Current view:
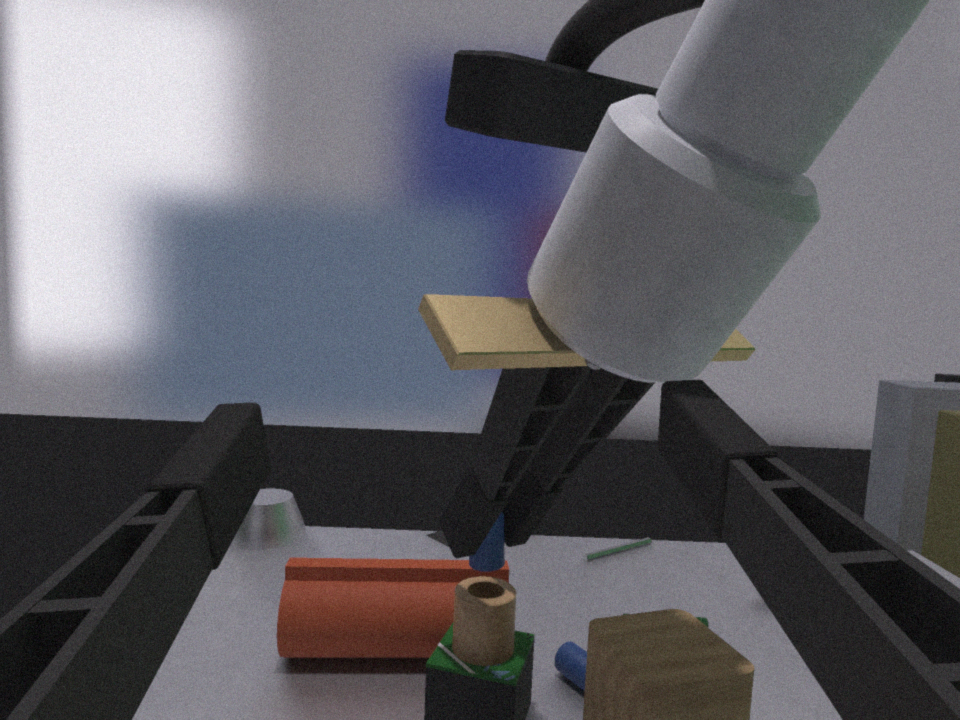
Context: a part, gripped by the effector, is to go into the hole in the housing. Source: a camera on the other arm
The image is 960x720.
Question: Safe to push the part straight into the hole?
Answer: No. Tilt the part's upper end 4° to the right, pivoting on its lower end. Then guide it straight in.
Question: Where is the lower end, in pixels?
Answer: (486, 564)
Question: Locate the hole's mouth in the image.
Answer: (485, 590)
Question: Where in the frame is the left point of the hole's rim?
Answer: (467, 589)
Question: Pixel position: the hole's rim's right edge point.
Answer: (503, 591)
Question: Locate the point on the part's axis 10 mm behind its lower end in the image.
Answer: (486, 540)
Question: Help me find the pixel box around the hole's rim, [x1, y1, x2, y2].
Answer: [467, 581, 503, 598]
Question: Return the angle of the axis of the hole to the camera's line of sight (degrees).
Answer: 64
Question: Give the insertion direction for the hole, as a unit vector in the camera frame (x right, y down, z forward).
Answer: [-0.04, 0.99, 0.11]
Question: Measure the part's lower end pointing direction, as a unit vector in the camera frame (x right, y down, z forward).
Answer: [0.02, 1.00, 0.07]
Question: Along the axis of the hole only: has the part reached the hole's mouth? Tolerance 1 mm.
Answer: no
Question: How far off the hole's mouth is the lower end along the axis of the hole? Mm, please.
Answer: 10.5 mm
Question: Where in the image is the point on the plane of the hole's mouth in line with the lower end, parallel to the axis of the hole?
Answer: (485, 590)
